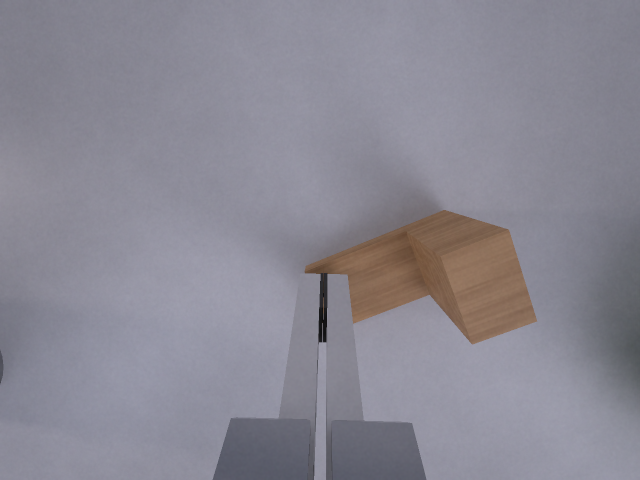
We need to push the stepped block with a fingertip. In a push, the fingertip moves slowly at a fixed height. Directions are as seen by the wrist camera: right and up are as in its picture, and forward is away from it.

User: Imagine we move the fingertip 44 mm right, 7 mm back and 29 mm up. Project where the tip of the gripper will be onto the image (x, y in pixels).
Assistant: (420, 227)

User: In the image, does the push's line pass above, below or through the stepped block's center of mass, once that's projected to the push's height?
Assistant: Above it

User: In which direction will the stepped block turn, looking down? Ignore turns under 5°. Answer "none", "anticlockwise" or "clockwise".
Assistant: clockwise
